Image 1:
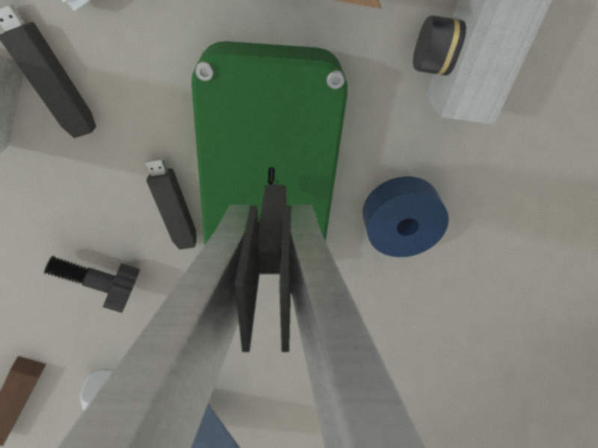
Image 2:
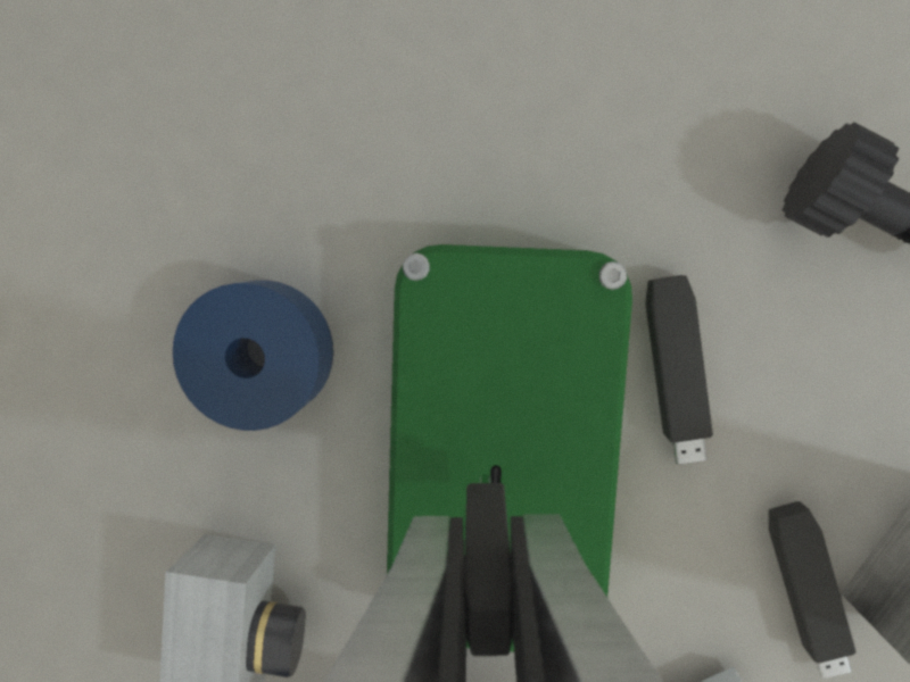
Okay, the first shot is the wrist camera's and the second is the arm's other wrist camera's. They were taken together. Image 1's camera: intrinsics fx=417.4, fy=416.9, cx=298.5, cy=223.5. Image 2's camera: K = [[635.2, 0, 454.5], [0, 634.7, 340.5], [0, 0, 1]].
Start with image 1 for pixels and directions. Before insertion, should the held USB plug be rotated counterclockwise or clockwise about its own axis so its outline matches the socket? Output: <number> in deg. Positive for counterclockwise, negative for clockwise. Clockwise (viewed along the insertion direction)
-4

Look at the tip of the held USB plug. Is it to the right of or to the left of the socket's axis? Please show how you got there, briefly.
Tip at (276, 188), socket at (271, 175)
Gap along the axis ≈ 8.1 mm
Pushed straight in, it lands at (276, 178)
Its miss has a component of 5.5 px right
Scale that way ≈ 2.44 px/mm
Offset = 5.5 / 2.44 = 2.3 mm
Final answer: Right

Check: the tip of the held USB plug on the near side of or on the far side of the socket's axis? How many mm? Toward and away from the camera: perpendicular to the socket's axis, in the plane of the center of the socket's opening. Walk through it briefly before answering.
Image 1: tip at (276, 188), socket at (271, 175)
Image 2: tip at (485, 489), socket at (495, 481)
Let g be the gap along the axis, d the offset away from image 1's camera, and s the offset to the right in image 1
s ≈ 2.2 mm
In image 1 it looks 5.0 mm out along the axis: 0.51 g + 0.86 d - 0.01 s = 5.0
In image 2 it looks 1.9 mm out along the axis: 0.36 g - 0.93 d = 1.9
Solving: g = 8.0 mm, d = 1.1 mm
Final answer: Far side, 1.1 mm

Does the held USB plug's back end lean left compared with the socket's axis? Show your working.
Tip at (276, 188)
30 mm back along its center line: (272, 229)
If it were straight, that would be at (276, 236)
The difference has a component of 3.7 px left
At about 2.97 px/mm, that's 3.7 / 2.97 = 1.2 mm
Its back end leans asin(1.2 / 30) = 2° that way, so its tip points right
Final answer: Yes

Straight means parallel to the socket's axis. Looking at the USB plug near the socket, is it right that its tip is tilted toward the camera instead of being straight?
No

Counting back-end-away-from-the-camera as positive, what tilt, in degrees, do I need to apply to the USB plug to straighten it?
6 degrees
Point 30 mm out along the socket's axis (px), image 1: (269, 219)
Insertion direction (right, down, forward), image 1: [-0.04, -0.61, 0.79]
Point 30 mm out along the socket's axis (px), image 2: (493, 536)
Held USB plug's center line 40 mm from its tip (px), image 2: (488, 598)
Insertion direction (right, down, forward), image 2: [0.07, -0.15, 0.99]
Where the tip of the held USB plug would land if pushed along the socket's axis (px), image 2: (486, 477)

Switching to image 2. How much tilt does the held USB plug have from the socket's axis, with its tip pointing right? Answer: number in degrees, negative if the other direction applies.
-2

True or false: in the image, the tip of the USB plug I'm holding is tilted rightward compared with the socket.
False
